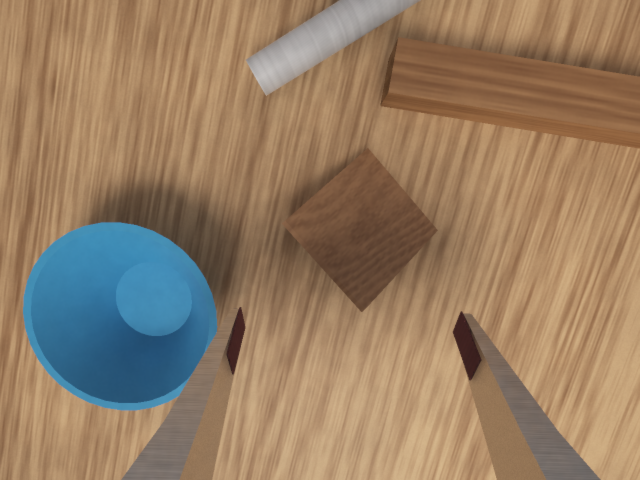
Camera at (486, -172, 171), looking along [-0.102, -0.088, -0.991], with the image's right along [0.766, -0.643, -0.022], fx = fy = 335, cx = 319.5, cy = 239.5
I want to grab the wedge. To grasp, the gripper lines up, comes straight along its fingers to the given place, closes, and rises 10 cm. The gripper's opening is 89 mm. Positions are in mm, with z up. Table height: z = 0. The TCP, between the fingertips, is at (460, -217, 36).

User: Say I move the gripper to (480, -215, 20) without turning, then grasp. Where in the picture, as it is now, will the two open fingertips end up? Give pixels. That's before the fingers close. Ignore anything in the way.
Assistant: (281, 274) and (475, 277)

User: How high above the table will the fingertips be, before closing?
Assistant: 20 mm

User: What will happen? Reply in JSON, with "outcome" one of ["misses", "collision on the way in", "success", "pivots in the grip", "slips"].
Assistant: {"outcome": "slips"}
